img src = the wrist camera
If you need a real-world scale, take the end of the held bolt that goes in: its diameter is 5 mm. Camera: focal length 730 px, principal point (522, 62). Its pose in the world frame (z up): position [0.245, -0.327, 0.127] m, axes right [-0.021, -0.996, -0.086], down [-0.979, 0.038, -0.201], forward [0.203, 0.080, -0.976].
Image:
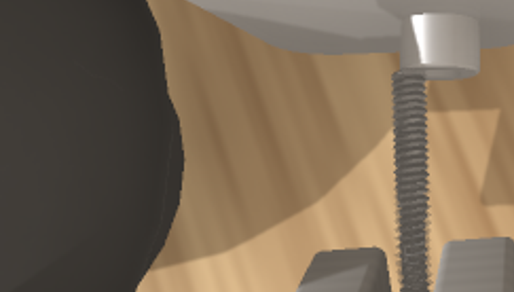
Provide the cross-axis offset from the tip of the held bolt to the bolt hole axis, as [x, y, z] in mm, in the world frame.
[0.0, -4.0, -2.3]

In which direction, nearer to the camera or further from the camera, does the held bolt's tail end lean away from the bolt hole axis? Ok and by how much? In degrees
Nearer, 4°

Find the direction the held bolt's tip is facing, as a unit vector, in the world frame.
[1.00, 0.05, -0.06]

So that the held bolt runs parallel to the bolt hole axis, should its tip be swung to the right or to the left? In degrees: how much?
Right, 2°

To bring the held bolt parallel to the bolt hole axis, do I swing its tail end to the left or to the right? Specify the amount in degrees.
Left, 2°
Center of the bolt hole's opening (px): (440, 73)
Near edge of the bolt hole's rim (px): (440, 69)
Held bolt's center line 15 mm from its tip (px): (411, 181)
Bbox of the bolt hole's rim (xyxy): [418, 69, 462, 77]
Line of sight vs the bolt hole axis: 79°

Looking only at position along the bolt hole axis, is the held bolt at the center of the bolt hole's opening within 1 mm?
Yes
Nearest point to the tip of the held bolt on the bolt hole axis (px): (440, 75)
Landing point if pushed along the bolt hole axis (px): (408, 71)
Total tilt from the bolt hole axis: 4°
